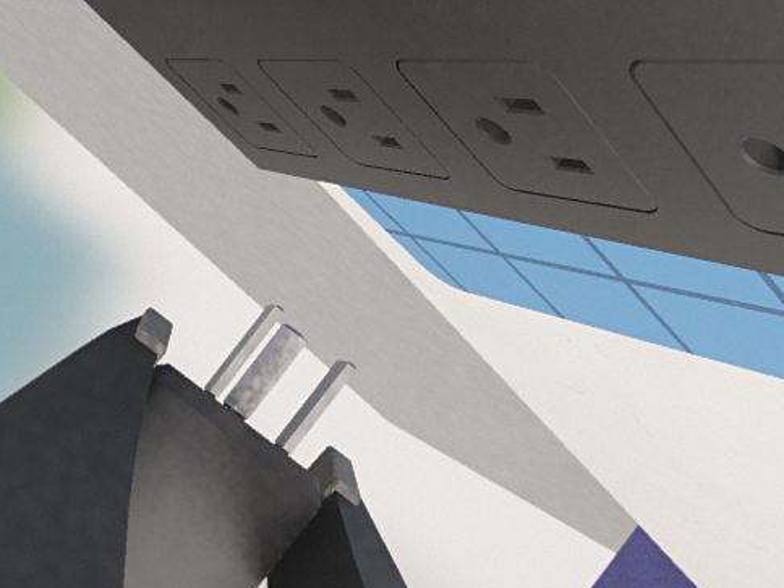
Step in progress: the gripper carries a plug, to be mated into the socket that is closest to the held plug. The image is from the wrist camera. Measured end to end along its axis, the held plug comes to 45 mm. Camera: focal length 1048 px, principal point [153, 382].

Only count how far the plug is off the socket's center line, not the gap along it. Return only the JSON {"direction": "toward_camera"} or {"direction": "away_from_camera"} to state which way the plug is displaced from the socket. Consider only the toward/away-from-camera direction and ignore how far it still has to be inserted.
{"direction": "toward_camera"}
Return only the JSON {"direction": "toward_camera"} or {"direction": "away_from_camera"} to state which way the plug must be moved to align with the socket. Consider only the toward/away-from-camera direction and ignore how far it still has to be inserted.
{"direction": "away_from_camera"}
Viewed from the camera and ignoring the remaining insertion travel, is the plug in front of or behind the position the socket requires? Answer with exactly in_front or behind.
in_front
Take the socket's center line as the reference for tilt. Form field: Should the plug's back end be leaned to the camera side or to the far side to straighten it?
The back end should be leaned 2° to the camera side.
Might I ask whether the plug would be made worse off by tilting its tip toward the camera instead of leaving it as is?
Yes
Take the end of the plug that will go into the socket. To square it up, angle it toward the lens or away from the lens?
Away from the lens
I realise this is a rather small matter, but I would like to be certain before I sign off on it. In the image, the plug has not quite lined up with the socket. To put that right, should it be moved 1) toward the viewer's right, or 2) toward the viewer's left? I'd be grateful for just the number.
1
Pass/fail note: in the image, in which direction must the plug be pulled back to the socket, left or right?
Right
